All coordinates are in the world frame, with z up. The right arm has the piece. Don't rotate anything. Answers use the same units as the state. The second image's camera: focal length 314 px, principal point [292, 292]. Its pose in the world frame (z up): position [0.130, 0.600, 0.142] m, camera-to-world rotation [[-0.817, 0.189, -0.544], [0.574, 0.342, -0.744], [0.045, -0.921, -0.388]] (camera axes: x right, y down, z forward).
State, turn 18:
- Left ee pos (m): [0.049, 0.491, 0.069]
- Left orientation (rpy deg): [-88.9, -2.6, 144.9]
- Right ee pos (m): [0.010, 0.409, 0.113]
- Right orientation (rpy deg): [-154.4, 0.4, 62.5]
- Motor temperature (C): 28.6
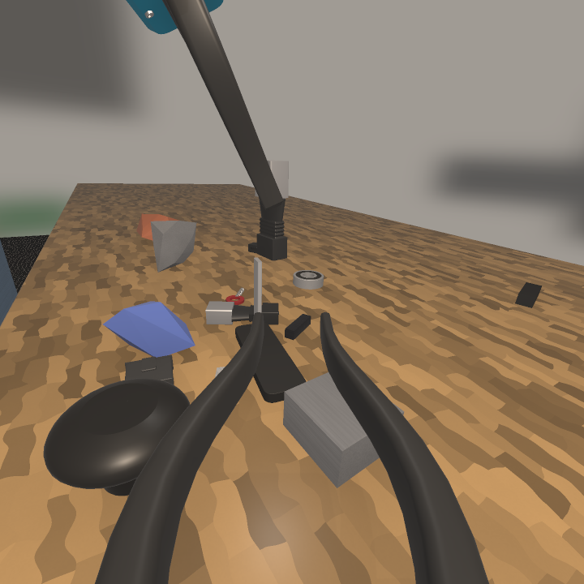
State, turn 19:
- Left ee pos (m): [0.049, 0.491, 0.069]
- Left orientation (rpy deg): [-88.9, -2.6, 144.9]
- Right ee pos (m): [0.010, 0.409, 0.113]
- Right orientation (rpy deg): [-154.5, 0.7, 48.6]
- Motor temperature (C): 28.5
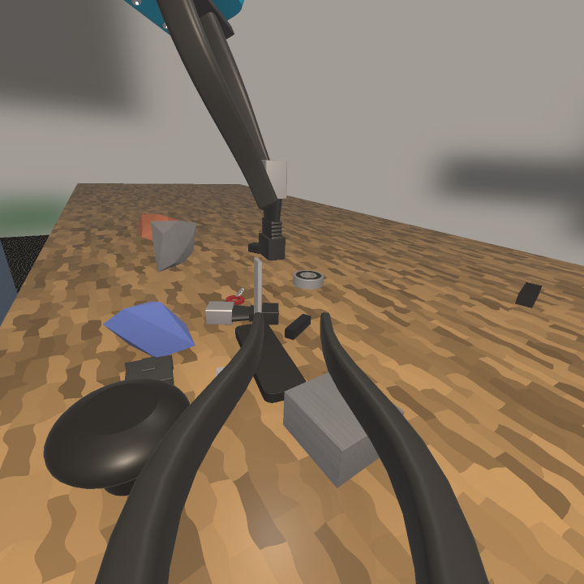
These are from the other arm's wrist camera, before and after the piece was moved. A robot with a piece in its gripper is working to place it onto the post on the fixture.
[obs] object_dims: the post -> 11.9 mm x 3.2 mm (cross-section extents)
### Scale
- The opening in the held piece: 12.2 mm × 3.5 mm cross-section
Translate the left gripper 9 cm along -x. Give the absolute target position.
[-0.041, 0.491, 0.069]
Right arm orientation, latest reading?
[-154.5, 0.7, 48.6]
